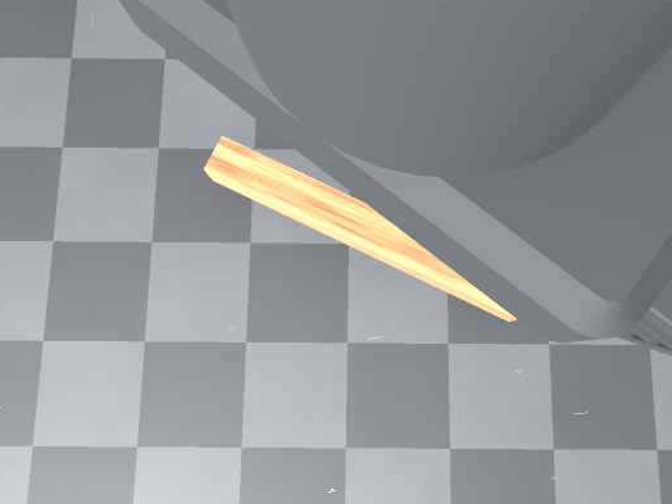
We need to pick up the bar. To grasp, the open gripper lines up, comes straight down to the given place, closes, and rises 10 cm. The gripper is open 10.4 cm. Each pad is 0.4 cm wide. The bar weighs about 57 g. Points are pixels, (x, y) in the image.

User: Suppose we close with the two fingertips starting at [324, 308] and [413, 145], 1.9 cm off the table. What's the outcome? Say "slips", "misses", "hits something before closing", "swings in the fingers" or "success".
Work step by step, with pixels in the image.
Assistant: Way in: clear.
The fingers overlap it by 0.4 cm from their tips.
Width at the pads: 2.1 cm
Once gripped, the pads press on it head-on.
Weight: about 57 g
Center of mass: [366, 229], 0.1 cm horizontally from the middle of where it's gripped
The pads can hold that.
Answer: success
